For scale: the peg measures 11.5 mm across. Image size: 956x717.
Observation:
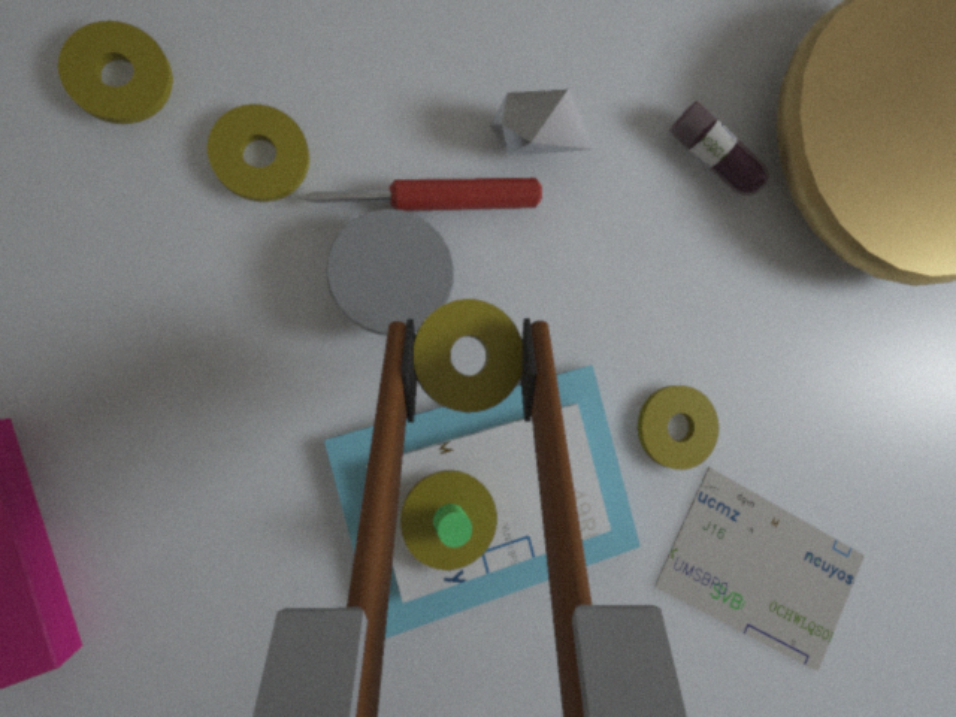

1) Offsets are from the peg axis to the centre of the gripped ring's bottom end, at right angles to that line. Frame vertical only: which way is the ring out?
Toward the top
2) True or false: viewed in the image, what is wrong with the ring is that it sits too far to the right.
True
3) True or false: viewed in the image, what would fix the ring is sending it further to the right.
False
